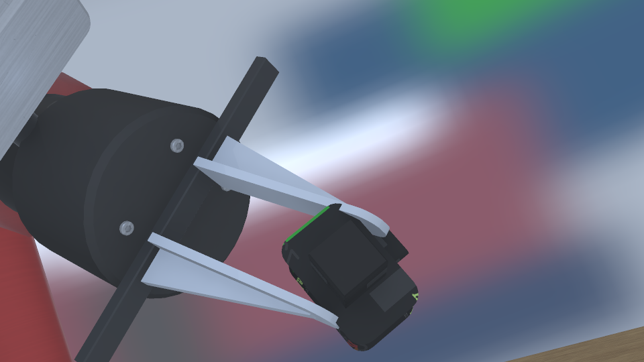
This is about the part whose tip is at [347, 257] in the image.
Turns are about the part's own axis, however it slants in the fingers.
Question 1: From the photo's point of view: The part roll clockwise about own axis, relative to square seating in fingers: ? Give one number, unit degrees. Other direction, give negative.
23
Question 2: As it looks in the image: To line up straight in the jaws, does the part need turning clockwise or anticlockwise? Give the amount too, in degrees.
Anticlockwise, 23°
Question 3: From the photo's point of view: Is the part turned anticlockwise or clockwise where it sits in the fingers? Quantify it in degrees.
Clockwise, 23°
